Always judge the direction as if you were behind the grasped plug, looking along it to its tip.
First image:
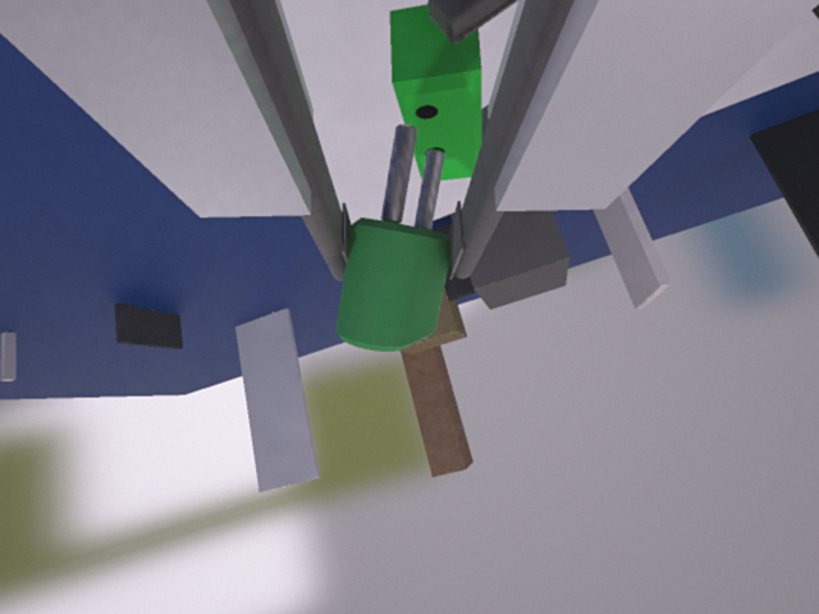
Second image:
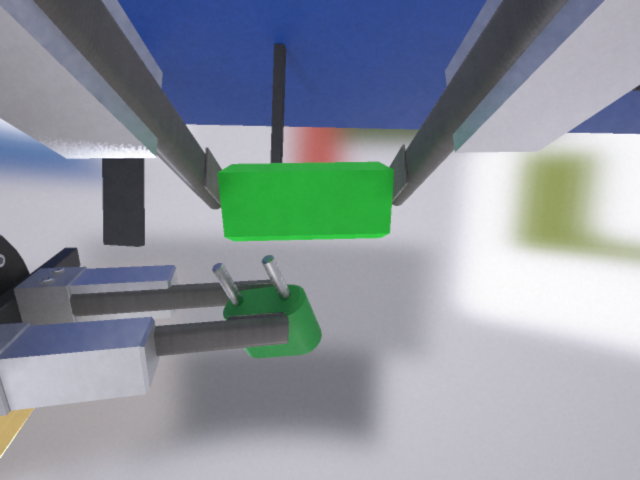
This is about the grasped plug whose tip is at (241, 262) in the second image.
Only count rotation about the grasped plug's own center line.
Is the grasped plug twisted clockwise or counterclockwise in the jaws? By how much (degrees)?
Counterclockwise, 23°
